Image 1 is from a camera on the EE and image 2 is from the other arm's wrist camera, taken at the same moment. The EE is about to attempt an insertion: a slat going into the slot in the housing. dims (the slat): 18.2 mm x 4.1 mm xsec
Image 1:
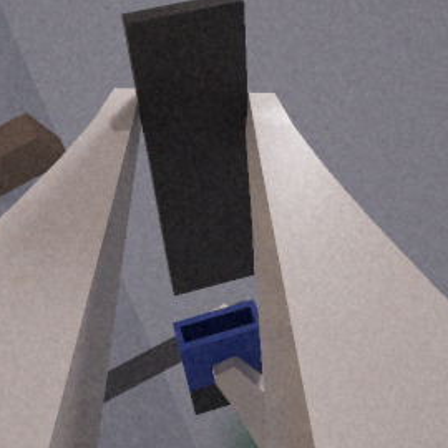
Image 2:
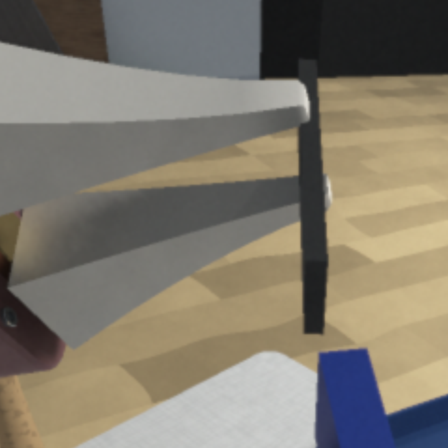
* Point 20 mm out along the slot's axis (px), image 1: [212, 284]
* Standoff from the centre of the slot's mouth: 22.6 mm

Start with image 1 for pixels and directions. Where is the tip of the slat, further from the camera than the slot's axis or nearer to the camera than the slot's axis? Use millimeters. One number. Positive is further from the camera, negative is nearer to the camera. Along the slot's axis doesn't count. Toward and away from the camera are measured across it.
-0.1
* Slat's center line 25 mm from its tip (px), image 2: [311, 212]
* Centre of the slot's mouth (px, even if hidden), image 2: [338, 395]
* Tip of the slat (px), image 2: [315, 300]
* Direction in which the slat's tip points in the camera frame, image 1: [0.10, 0.79, 0.60]
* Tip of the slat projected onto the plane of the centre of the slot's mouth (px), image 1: [217, 324]
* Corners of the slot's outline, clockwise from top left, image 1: [179, 326], [250, 306], [255, 322], [184, 343]

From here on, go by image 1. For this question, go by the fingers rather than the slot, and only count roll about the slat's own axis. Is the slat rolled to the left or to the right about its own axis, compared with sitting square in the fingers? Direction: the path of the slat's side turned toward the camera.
Right
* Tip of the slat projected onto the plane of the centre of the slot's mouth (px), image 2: [337, 395]
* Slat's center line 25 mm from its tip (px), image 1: [203, 197]
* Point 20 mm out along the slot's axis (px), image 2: [318, 311]

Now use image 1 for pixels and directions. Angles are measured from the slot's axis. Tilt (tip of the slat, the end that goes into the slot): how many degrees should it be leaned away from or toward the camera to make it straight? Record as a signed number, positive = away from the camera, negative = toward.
8°
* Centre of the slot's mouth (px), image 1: [217, 324]
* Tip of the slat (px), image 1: [212, 278]
